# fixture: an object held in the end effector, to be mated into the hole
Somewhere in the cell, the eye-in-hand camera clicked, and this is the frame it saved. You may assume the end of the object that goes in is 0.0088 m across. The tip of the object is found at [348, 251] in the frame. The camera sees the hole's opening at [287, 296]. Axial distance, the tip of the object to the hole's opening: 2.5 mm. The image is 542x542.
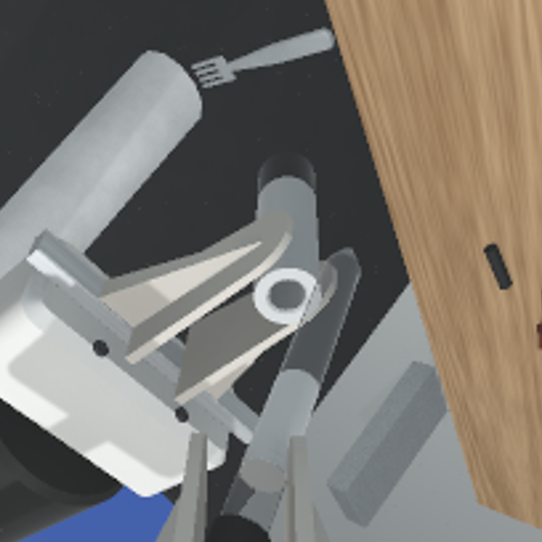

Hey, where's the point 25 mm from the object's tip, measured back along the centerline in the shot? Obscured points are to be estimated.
[324, 314]

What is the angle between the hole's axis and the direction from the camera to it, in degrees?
36

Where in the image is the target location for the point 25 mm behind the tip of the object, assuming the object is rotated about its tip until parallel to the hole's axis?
[355, 317]

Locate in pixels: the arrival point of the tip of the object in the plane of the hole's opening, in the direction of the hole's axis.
[347, 245]

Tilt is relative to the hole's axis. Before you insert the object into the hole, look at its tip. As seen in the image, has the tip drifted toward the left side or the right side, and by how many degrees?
The right side, 15 degrees

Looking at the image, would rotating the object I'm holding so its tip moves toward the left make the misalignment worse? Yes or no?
No

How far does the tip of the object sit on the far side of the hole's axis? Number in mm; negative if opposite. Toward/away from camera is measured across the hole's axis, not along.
-13.0

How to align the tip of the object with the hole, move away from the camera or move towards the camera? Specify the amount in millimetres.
13.0 mm away

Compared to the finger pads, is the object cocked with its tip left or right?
Right

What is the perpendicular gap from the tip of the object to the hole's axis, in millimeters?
20.2
